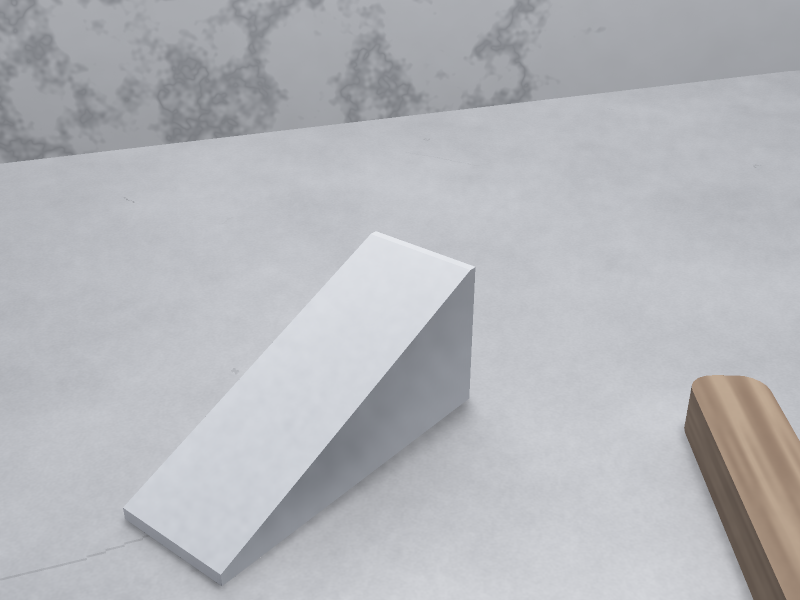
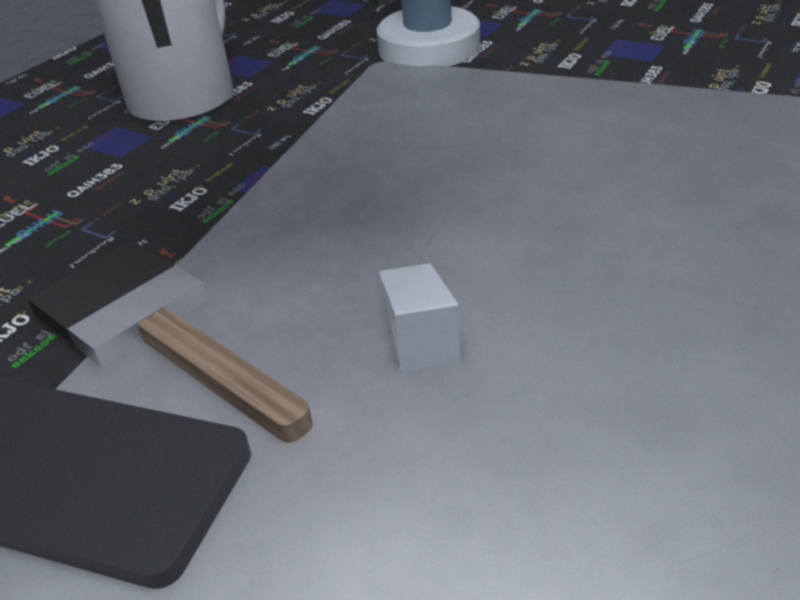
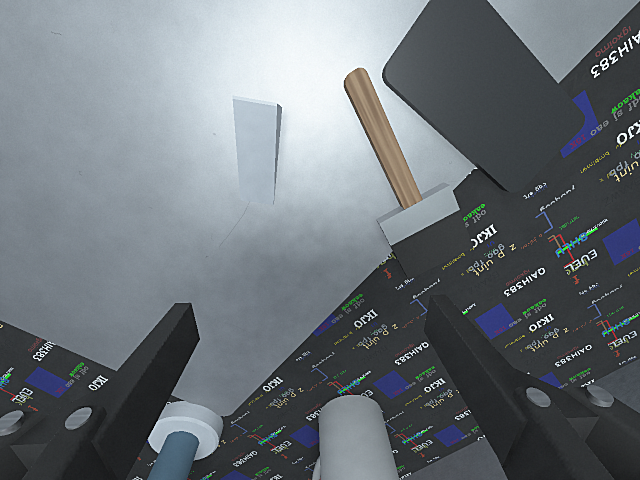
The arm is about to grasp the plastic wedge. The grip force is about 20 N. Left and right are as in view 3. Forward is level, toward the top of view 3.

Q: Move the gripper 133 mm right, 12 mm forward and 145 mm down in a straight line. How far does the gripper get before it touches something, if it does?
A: About 190 mm
